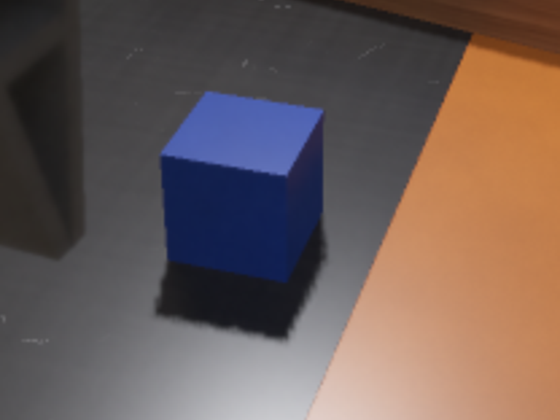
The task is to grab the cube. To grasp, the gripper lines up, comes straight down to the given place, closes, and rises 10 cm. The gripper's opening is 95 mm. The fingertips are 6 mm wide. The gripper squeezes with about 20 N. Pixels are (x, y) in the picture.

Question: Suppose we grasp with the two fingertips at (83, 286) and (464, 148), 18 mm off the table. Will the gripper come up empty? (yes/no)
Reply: yes
